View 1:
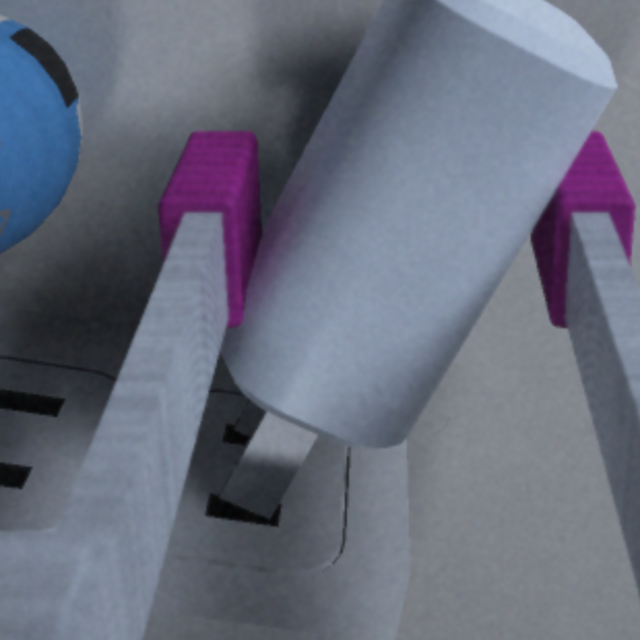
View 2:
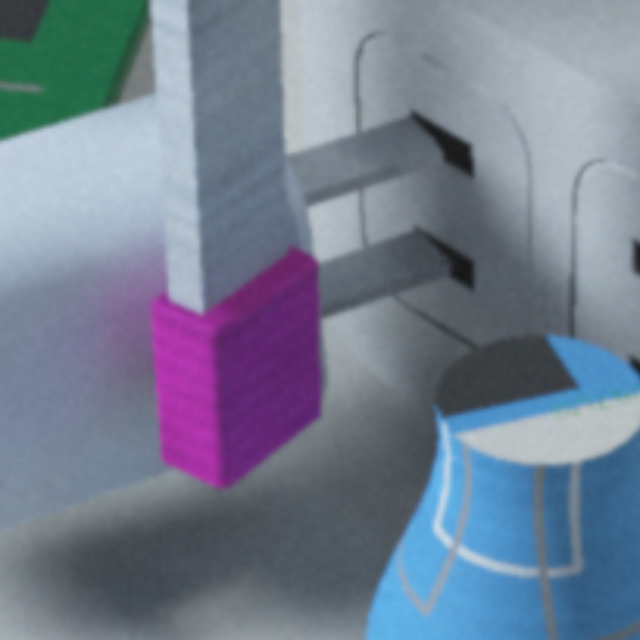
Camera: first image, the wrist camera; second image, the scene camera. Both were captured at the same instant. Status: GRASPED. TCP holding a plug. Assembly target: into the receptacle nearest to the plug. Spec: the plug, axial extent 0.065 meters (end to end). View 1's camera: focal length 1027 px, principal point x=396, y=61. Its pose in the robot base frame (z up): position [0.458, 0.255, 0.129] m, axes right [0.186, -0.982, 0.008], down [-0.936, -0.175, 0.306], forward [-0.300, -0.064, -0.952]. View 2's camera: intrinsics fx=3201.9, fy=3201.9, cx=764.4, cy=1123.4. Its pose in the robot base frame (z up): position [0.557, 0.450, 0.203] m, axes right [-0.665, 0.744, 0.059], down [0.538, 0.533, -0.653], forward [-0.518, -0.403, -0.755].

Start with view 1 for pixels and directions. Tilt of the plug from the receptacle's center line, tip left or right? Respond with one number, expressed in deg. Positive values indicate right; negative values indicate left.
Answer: -17
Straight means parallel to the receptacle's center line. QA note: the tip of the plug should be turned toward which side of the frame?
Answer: Right
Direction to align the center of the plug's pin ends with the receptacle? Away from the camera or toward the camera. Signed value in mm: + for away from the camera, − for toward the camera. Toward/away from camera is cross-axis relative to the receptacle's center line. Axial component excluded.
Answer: 1.4
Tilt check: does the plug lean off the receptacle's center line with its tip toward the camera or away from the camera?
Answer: Toward
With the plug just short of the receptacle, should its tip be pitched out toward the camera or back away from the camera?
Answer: Back away from the camera
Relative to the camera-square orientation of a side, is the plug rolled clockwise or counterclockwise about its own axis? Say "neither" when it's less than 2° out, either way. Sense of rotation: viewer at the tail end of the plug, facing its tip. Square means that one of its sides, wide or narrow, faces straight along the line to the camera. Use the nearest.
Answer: Counterclockwise
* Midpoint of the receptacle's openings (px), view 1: x=250, y=472
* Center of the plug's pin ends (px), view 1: x=250, y=470
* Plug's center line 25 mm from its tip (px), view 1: x=345, y=301
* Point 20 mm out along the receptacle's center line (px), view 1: x=275, y=330
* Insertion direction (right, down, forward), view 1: [-0.19, 0.94, 0.30]
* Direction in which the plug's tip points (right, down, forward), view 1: [-0.46, 0.86, 0.21]
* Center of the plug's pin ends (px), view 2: x=433, y=195
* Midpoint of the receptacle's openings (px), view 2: x=443, y=202
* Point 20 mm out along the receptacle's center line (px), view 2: x=289, y=285
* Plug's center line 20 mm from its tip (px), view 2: x=243, y=258
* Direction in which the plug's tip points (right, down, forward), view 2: [0.86, -0.39, 0.33]
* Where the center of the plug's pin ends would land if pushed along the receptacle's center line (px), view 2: x=443, y=190
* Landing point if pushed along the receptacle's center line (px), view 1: x=248, y=479
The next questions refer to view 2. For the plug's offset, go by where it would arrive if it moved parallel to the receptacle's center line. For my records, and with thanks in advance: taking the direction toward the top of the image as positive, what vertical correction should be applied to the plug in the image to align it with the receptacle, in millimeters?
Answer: -1.0 mm
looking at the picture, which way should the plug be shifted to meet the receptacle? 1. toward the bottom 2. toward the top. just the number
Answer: 1
